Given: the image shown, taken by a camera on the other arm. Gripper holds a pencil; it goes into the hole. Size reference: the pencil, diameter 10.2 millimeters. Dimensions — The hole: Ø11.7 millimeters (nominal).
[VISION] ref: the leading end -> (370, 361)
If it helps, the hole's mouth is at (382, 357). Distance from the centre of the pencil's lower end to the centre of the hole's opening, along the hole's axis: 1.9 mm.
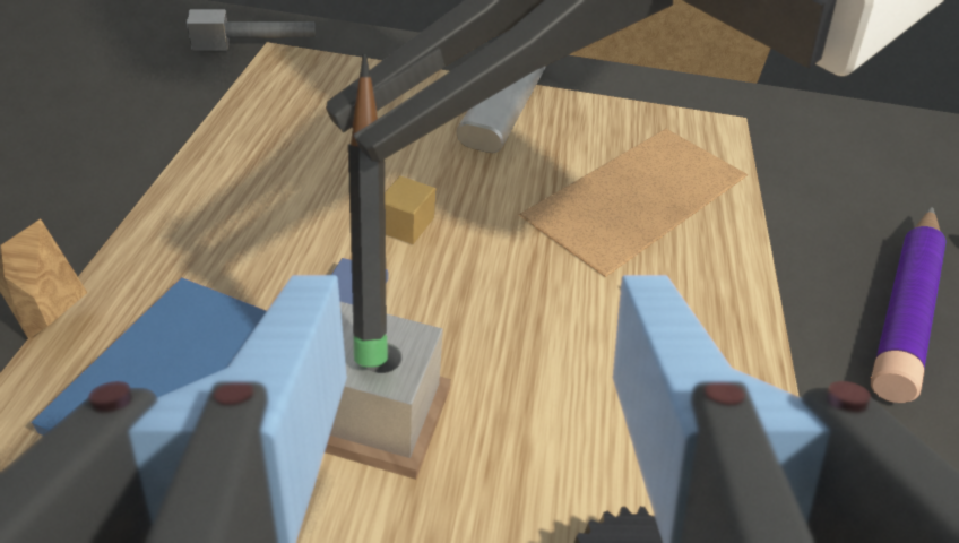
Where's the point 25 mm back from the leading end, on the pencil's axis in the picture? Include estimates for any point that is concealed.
(369, 284)

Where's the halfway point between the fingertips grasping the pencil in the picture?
(348, 134)

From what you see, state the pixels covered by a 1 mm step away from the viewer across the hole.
2.5

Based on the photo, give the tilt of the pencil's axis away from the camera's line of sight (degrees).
64

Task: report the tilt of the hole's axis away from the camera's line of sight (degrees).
38

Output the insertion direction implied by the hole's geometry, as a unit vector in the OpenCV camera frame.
[-0.08, 0.71, 0.70]

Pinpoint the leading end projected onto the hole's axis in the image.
(382, 353)

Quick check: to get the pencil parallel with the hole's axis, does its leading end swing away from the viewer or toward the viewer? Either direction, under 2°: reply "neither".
Away

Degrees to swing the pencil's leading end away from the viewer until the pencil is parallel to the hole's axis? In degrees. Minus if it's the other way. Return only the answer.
26

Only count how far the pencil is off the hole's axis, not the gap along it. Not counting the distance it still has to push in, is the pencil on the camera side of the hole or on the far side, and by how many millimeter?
On the camera side, 3 mm.

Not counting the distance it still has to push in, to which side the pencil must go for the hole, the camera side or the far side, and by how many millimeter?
To the far side, 3 mm.
